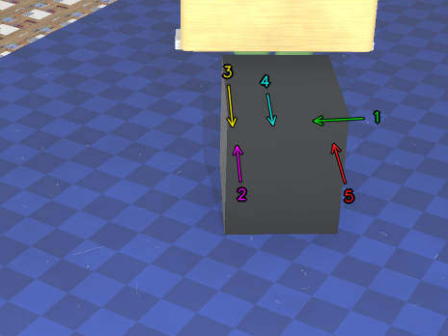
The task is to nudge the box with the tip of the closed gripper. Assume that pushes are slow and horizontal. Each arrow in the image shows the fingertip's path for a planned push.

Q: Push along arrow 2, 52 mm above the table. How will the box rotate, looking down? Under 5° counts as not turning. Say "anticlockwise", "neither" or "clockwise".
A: clockwise

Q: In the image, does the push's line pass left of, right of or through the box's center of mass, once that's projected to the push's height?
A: Left of it

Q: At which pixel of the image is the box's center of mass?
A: (278, 141)

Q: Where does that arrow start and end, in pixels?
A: From (240, 181) to (236, 146)
